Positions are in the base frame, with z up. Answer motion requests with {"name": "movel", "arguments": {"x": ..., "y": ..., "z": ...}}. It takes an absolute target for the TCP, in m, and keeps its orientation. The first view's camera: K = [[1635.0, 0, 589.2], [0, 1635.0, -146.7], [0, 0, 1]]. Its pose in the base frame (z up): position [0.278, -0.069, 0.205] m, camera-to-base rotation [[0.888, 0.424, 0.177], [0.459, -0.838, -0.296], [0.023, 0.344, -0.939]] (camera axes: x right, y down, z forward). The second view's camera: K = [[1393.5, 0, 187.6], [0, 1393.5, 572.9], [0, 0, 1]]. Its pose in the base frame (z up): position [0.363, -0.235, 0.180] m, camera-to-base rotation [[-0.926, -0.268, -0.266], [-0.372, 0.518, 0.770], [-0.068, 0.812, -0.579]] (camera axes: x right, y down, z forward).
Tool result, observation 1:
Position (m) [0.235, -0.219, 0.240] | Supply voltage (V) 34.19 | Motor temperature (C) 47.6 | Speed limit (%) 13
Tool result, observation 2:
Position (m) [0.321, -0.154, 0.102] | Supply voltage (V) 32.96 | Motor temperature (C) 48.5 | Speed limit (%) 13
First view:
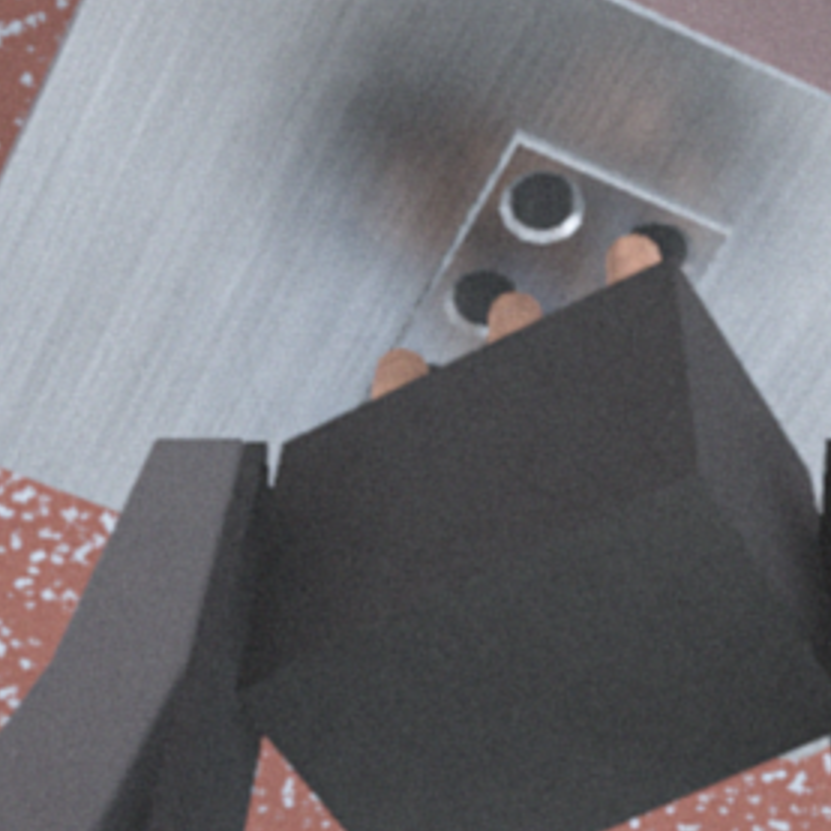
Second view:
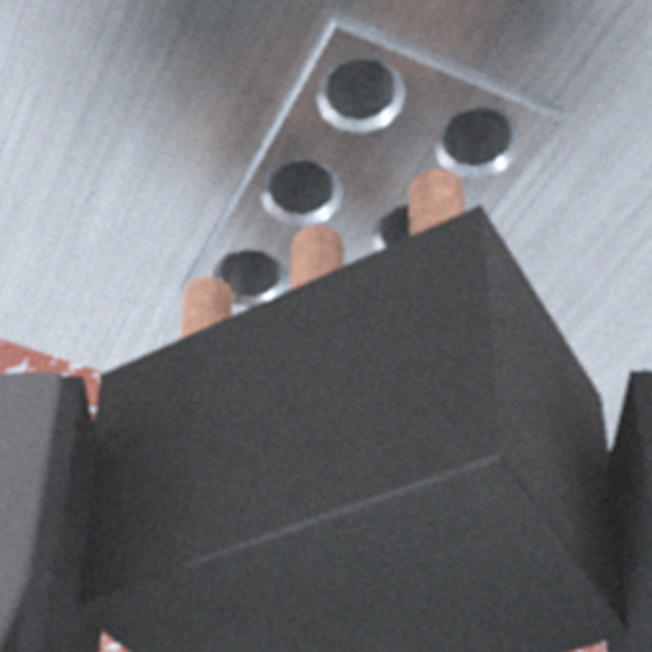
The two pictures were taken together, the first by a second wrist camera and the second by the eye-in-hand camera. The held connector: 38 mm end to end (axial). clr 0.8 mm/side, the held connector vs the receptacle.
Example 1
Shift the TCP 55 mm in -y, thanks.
{"name": "movel", "arguments": {"x": 0.321, "y": -0.209, "z": 0.102}}

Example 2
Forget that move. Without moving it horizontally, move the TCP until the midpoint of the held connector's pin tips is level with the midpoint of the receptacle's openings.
{"name": "movel", "arguments": {"x": 0.321, "y": -0.154, "z": 0.094}}

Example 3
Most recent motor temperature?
48.5 C

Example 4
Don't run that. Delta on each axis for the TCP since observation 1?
[0.086, 0.065, -0.138]
